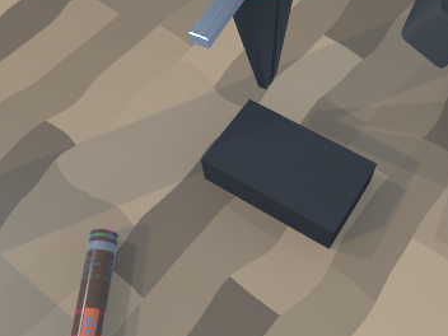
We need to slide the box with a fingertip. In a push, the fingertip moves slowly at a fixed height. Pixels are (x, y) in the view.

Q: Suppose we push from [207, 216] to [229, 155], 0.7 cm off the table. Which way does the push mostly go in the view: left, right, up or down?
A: up

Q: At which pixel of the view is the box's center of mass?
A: [287, 171]

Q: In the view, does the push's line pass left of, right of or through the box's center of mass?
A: Left of it

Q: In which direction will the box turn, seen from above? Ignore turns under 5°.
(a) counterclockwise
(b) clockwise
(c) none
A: b
